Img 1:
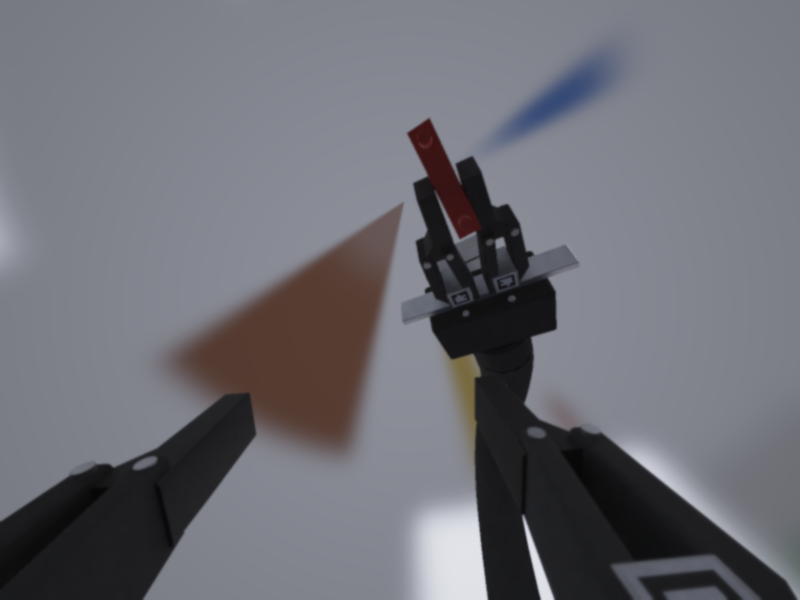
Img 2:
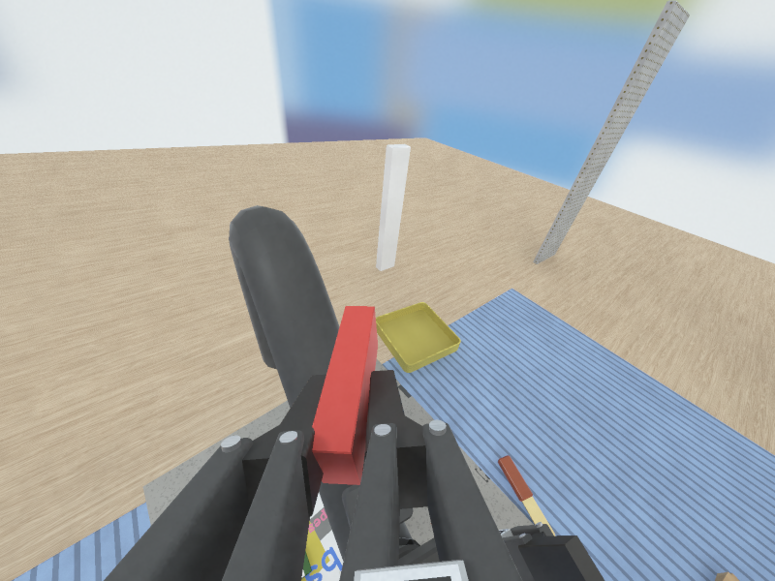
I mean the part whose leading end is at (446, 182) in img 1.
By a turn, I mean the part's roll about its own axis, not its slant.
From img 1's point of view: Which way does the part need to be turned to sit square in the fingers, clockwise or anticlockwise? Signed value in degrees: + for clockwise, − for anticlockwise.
6.8
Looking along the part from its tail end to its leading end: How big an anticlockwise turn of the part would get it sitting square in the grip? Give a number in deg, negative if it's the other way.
6.8
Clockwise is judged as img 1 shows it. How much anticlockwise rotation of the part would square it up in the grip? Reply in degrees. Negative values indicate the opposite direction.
-6.8
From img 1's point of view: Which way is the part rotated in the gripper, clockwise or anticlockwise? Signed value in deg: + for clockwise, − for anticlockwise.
-6.8
